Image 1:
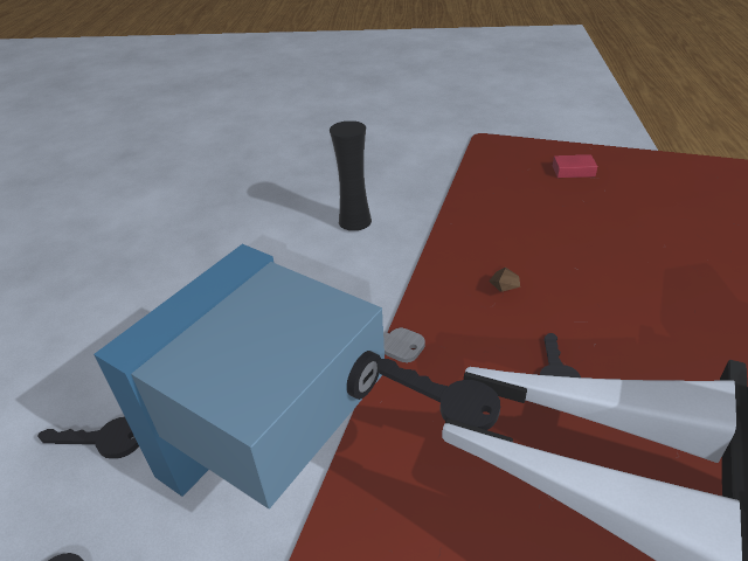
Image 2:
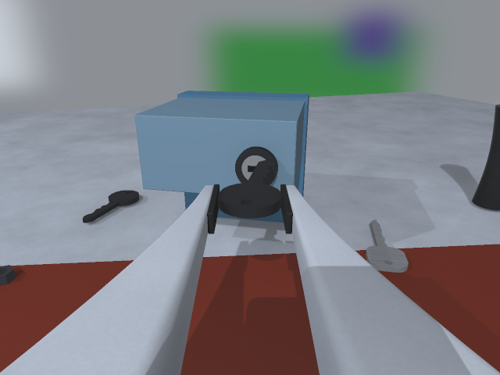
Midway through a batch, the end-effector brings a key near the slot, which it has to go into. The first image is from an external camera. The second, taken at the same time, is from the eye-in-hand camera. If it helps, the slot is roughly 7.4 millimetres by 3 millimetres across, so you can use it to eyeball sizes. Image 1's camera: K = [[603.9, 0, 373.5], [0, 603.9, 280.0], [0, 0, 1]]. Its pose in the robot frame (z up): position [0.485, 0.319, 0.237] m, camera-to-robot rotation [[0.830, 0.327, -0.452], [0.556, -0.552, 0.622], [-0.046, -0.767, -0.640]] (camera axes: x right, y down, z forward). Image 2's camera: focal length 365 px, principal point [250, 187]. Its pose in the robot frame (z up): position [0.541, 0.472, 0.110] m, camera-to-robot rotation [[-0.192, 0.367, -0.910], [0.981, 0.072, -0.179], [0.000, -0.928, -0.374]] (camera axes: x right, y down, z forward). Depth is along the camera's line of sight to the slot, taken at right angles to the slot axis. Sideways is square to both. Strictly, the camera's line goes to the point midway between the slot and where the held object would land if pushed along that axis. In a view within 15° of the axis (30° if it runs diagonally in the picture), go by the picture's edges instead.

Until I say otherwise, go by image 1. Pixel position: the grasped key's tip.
[378, 362]
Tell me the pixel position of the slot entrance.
[368, 376]
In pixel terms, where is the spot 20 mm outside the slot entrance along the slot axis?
[411, 397]
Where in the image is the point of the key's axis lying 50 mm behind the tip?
[495, 417]
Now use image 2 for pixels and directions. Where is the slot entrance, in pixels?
[255, 169]
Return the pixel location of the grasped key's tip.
[267, 163]
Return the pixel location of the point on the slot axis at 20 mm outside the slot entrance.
[246, 185]
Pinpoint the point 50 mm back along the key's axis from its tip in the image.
[243, 212]
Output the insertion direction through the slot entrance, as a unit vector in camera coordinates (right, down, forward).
[0.19, -0.37, 0.91]
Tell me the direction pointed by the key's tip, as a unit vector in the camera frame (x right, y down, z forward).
[0.19, -0.37, 0.91]
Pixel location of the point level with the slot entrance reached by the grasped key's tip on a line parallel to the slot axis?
[268, 162]
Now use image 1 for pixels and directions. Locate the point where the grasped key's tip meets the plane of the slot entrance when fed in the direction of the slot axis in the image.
[375, 361]
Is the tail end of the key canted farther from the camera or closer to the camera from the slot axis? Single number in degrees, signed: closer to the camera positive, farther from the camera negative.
0
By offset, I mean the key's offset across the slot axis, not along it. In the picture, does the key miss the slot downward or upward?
It misses upward in the picture.
